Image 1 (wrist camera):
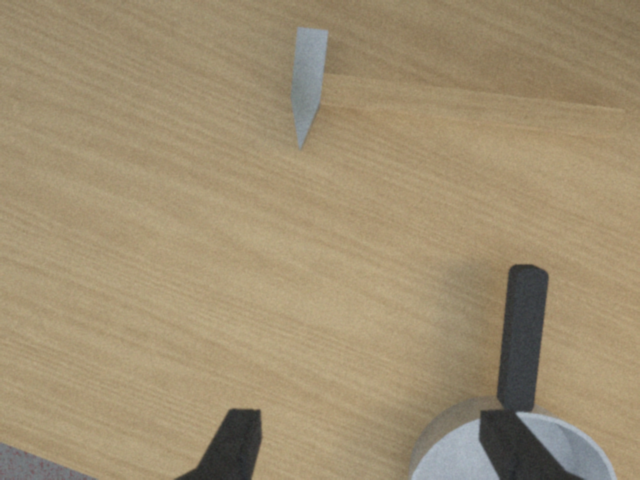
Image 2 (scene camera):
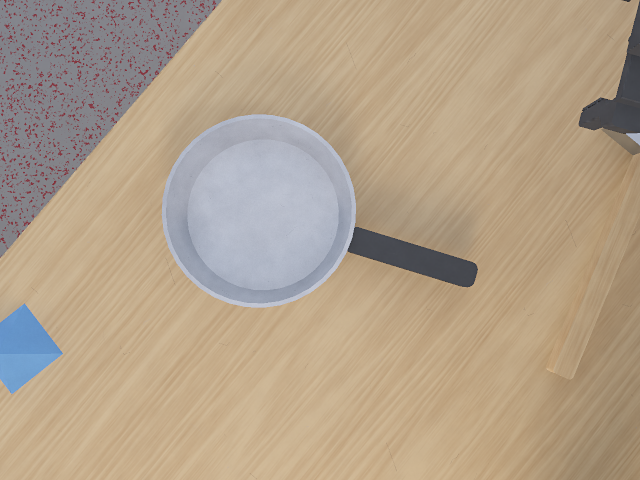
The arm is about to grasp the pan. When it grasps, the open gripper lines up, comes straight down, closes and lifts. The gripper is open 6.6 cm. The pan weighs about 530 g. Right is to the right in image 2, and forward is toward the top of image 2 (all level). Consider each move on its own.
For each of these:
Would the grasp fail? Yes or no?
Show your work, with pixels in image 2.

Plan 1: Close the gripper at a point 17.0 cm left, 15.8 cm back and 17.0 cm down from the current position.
Open fingertips: (298, 351) and (319, 276)
Their height above the table: 2.1 cm
Way in: a finger hits the pan at (321, 277).
Answer: Yes

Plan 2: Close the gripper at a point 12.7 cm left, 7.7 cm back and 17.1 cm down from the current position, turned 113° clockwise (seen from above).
Open fingertips: (328, 196) and (388, 243)
Their height above the table: 2.1 cm
Way in: a finger hits the pan at (387, 247).
Answer: Yes
